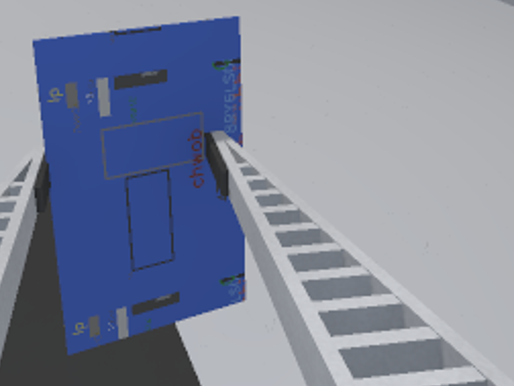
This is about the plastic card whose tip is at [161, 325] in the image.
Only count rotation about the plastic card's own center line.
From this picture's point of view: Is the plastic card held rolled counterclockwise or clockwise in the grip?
counterclockwise
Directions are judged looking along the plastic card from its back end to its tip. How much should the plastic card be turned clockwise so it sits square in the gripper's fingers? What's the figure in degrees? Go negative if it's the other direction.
17
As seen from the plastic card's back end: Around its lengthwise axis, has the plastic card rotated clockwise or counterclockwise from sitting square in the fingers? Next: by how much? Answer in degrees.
counterclockwise, 17°
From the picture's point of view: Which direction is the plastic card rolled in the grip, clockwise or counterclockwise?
counterclockwise
